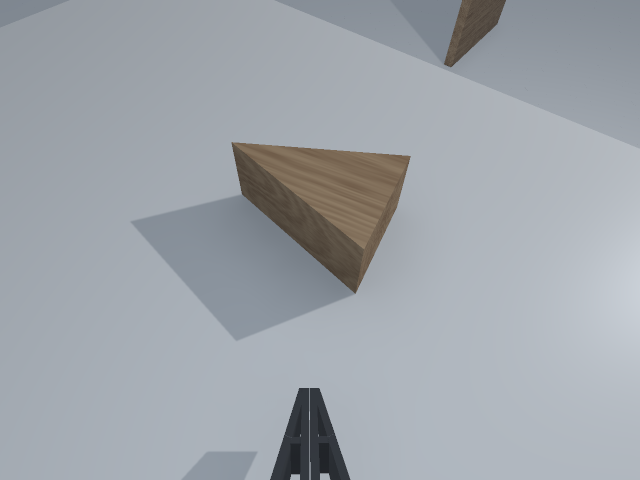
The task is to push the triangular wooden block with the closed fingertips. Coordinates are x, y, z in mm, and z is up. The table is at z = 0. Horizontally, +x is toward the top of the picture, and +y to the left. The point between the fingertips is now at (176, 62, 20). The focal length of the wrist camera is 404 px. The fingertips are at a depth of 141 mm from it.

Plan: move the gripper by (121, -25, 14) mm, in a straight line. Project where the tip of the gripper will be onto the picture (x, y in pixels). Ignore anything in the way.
(363, 138)

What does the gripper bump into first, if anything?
The triangular wooden block

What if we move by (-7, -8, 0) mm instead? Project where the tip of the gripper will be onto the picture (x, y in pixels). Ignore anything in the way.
(332, 420)

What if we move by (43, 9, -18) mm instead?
(290, 308)

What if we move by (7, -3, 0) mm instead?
(318, 379)
